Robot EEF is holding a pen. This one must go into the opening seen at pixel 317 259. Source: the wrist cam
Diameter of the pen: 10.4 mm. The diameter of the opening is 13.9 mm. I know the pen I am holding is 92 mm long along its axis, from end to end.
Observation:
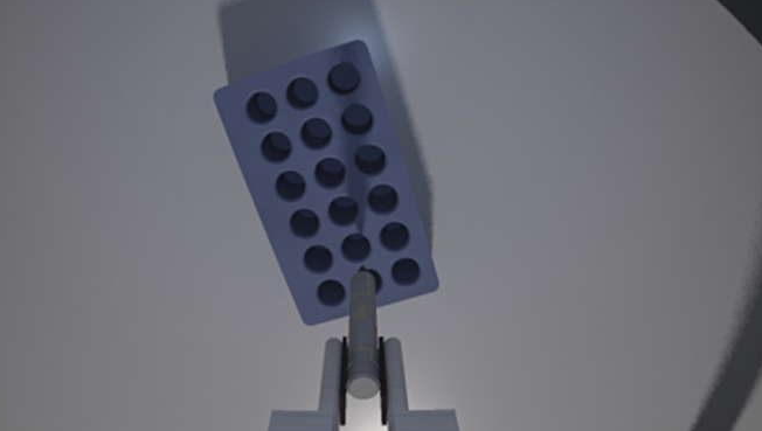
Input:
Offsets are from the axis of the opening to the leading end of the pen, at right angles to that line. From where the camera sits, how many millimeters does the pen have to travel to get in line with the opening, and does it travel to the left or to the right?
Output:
21.1 mm, to the left

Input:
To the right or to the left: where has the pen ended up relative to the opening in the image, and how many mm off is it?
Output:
To the right, 21.1 mm

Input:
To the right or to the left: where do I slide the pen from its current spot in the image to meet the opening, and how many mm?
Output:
To the left, 21.1 mm
